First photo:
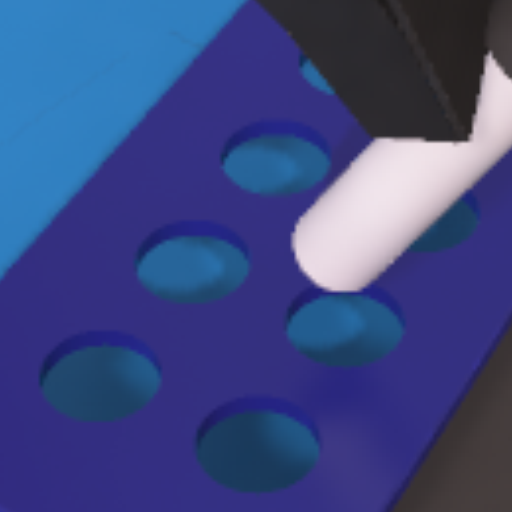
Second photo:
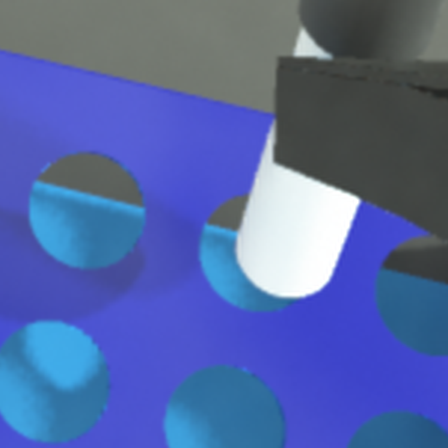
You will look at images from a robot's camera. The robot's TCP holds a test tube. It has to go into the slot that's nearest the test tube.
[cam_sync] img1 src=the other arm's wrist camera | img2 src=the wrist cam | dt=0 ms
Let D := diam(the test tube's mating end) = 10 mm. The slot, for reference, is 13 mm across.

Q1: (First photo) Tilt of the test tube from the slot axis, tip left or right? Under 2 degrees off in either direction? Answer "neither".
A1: Left
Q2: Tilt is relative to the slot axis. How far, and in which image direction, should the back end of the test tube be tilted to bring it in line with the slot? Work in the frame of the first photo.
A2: 27° to the left
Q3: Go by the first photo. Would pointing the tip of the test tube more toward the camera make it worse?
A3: No
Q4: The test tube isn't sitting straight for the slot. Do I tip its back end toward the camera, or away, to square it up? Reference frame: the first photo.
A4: Away
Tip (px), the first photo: [332, 253]
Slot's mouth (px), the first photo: [345, 322]
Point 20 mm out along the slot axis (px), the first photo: [347, 192]
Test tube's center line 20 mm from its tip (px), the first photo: [425, 160]
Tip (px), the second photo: [282, 259]
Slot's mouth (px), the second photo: [259, 251]
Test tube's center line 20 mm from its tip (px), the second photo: [319, 150]
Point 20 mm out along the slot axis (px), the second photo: [286, 242]
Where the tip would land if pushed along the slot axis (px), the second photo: [267, 263]
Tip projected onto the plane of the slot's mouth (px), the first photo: [331, 325]
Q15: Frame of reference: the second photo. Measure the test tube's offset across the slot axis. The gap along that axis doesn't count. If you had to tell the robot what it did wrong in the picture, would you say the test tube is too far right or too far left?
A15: I'd say it's too far right.
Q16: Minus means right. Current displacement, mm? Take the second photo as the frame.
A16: -0.8 mm
